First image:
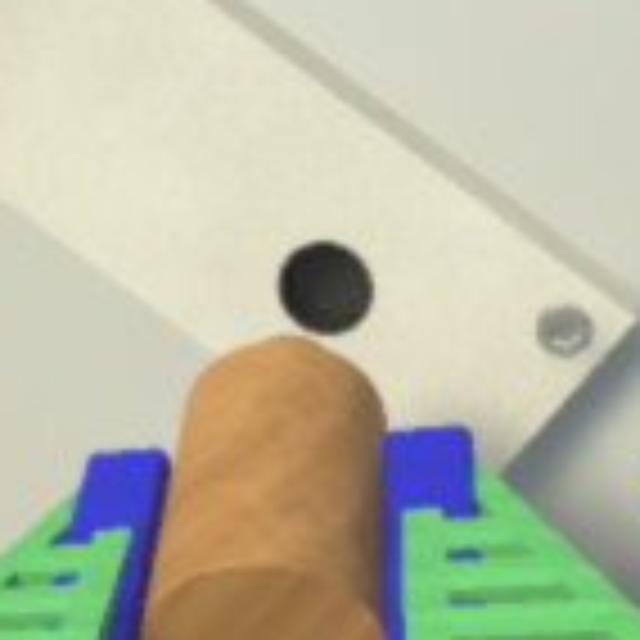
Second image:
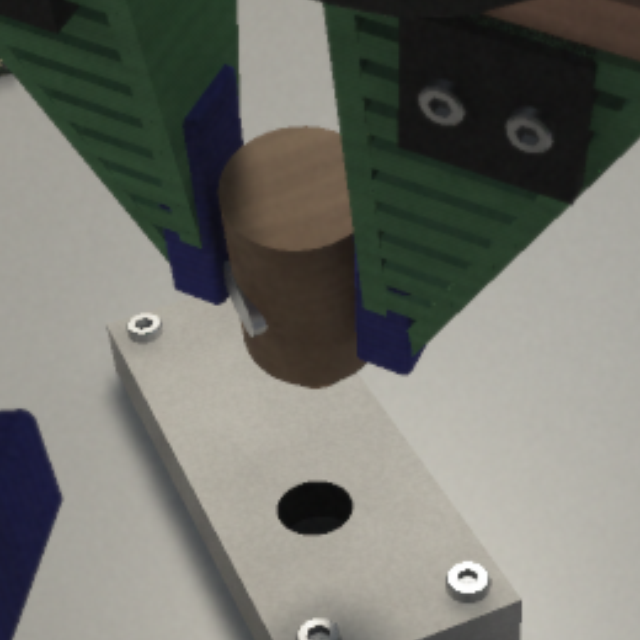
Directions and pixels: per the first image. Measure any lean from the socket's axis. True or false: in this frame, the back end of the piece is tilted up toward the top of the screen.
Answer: False
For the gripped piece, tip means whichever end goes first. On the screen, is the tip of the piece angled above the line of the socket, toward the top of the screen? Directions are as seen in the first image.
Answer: Yes
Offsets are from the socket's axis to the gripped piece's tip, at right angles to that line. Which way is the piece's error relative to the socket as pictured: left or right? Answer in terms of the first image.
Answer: Right
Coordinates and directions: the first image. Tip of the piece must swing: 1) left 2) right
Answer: 2
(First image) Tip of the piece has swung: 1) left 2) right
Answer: 1
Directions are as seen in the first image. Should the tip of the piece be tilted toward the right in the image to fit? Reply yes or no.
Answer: yes
